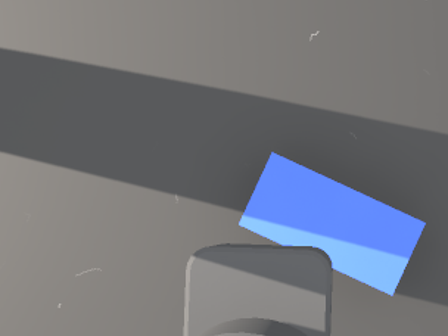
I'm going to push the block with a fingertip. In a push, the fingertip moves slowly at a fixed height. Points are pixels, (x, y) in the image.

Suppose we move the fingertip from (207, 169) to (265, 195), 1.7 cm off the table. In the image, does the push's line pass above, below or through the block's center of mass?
Through it

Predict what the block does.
It slides along with almost no turn.
